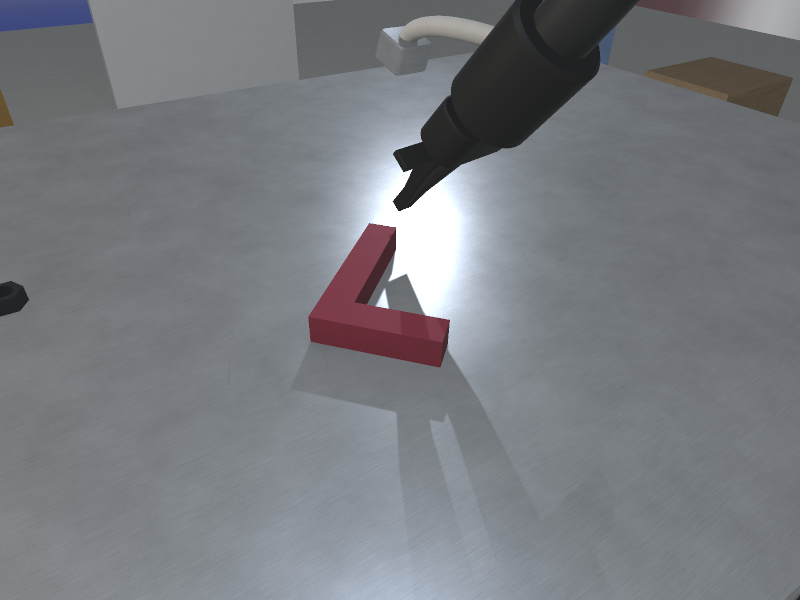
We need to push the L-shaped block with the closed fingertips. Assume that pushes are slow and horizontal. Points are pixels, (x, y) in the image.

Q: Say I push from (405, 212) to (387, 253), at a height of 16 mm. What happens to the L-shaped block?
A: It slides along with almost no turn.
